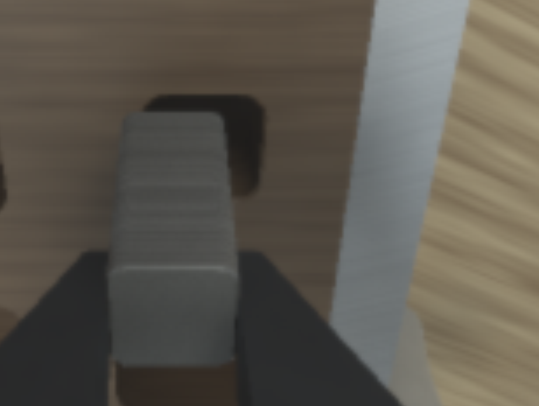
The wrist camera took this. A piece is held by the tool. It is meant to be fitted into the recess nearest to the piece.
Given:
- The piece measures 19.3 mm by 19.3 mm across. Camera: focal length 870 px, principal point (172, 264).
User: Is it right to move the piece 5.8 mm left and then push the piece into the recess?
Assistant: No. That move goes the wrong way. Move the piece 5.8 mm right. Then guide it straight in.
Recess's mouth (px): (202, 150)
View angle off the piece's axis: 30°
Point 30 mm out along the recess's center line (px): (207, 241)
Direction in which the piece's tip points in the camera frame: [0.00, -0.60, 0.80]
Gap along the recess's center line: 0.2 mm
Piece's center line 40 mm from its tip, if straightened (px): (172, 283)
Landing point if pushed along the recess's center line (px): (172, 155)
